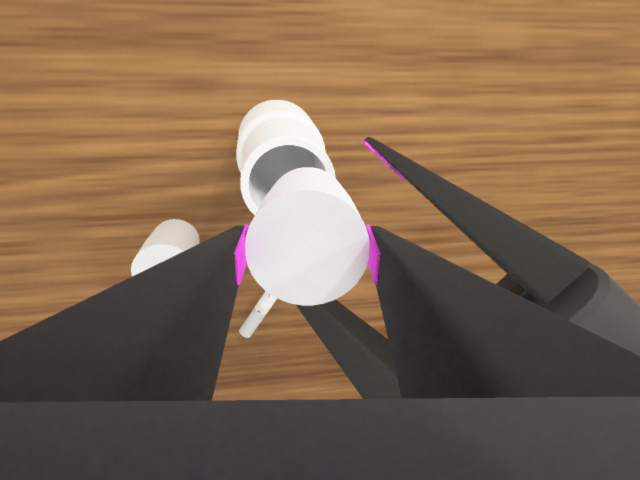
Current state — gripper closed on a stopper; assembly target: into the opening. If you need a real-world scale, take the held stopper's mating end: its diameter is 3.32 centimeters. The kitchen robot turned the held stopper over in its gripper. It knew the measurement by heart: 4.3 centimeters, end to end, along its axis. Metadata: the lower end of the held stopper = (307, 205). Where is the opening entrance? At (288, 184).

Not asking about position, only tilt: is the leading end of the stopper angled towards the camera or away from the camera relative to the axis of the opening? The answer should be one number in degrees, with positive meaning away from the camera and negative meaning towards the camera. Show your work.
Leading end at (307, 205)
30 mm back along its center line: (307, 234)
If it were straight, that would be at (319, 239)
The difference has a component of 8.2 px towards the camera
At about 2.89 px/mm, that's 8.2 / 2.89 = 2.8 mm
Its back end leans asin(2.8 / 30) = 5° that way, so its leading end points away from the camera
Answer: 5
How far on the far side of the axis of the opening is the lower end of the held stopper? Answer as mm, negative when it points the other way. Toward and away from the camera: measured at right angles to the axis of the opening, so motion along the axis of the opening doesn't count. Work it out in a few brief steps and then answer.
Leading end at (307, 205), opening at (288, 184)
Gap along the axis ≈ 25.5 mm
Pushed straight in, it lands at (300, 184)
Its miss has a component of 3.3 px away from the camera
Scale that way ≈ 2.25 px/mm
Offset = 3.3 / 2.25 = 1.5 mm
Answer: 1.5
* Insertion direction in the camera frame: [-0.14, -0.43, 0.89]
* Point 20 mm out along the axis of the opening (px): (293, 200)
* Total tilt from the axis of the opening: 8 deg
